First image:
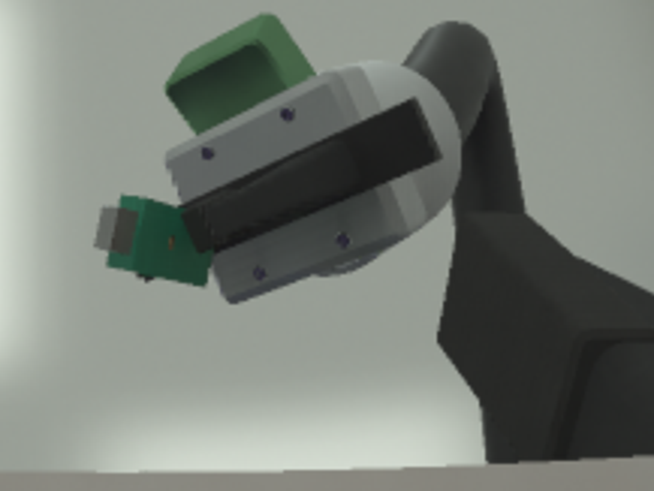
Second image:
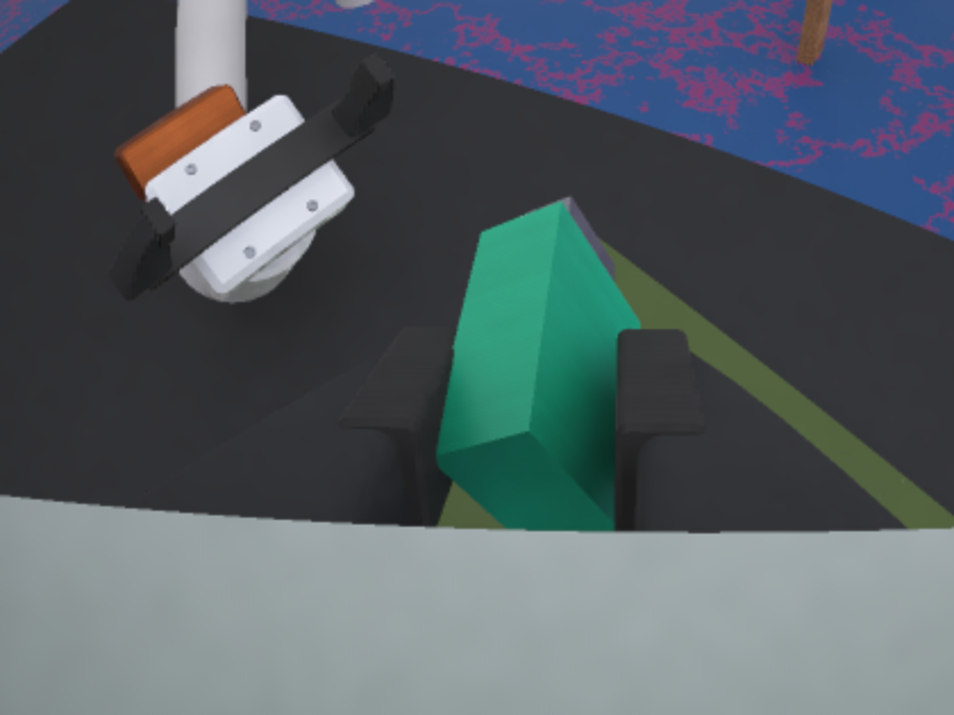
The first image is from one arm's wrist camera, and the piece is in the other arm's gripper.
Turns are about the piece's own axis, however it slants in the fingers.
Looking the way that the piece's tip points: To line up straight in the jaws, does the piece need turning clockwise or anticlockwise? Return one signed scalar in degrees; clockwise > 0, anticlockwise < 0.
26

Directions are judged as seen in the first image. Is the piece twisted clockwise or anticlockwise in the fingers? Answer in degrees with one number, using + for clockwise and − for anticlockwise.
26
